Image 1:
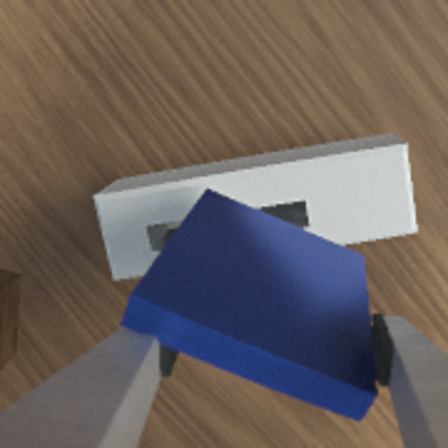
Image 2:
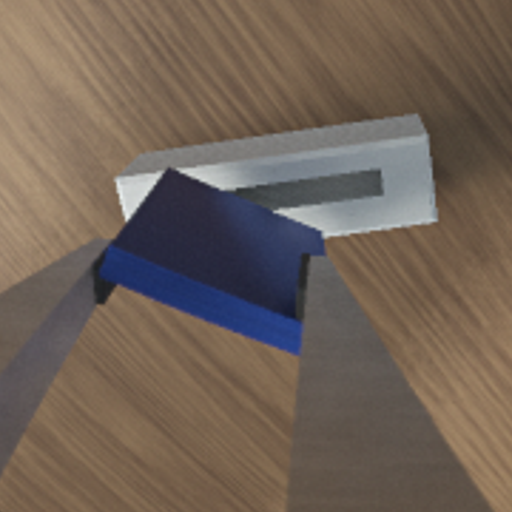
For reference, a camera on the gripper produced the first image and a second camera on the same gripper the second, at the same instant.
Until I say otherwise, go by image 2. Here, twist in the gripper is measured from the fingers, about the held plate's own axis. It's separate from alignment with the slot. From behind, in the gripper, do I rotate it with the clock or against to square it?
against
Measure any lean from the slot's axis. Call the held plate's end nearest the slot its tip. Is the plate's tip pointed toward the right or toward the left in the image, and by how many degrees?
Toward the left, 3°
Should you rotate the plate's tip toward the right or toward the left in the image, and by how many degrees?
Toward the right, 3°
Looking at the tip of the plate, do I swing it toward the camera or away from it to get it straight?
Toward
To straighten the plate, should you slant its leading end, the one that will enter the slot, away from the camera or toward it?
toward
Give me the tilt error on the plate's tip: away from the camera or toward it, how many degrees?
Away from the camera, 6°
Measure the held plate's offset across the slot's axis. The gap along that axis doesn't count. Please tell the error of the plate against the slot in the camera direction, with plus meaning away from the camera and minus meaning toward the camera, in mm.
+5.3 mm
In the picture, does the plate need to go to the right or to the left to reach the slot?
It needs to go to the right.
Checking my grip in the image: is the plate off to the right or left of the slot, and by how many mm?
Left, 14.0 mm
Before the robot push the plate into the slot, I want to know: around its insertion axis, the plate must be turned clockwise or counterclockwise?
Counterclockwise
